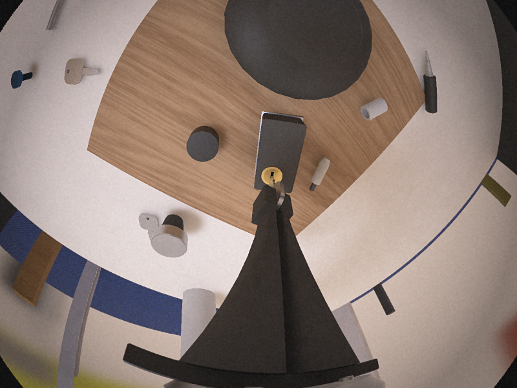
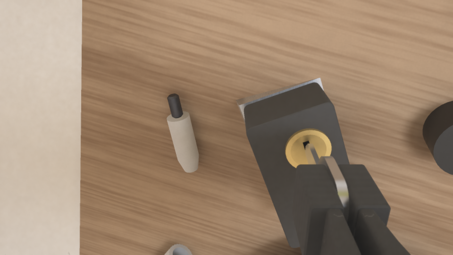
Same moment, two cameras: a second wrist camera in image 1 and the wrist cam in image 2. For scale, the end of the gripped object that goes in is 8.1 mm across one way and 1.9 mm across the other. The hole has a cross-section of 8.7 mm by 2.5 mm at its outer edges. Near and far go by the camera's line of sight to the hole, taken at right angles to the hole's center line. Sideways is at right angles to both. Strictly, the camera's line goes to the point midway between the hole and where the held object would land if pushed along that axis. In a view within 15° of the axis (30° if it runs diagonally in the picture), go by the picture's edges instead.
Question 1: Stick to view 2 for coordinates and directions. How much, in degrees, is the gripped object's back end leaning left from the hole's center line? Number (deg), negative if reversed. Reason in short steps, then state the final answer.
Tip at (307, 148)
10 mm back along its center line: (313, 162)
If it were straight, that would be at (313, 161)
The difference has a component of 0.3 px left
At about 2.76 px/mm, that's 0.3 / 2.76 = 0.1 mm
Its back end leans asin(0.1 / 10) = 1° that way, so its tip points right
Answer: 1

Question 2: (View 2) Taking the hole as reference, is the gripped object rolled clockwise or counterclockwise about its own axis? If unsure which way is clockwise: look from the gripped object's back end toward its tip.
clockwise

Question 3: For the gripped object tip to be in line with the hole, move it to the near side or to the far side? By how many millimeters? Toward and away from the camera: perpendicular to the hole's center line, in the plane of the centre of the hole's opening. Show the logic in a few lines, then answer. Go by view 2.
View 2: tip at (307, 148), hole at (308, 150)
View 1: tip at (271, 177), hole at (271, 176)
Let g be the gap along the axis, d the offset away from view 2's camera, and s the offset to the right in view 2
s ≈ 0.0 mm
In view 2 it looks -0.8 mm out along the axis: 0.52 g + 0.86 d = -0.8
In view 1 it looks 0.9 mm out along the axis: 0.49 g - 0.87 d - 0.09 s = 0.9
Solving: g = 0.1 mm, d = -1.0 mm
Answer: 1.0 mm to the far side
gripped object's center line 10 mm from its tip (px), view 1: (272, 183)
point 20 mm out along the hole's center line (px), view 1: (272, 189)
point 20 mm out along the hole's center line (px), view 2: (320, 178)
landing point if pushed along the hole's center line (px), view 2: (307, 148)
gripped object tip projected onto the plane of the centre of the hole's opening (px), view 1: (271, 177)

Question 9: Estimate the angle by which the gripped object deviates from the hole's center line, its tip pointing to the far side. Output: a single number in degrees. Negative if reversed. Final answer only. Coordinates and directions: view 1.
1
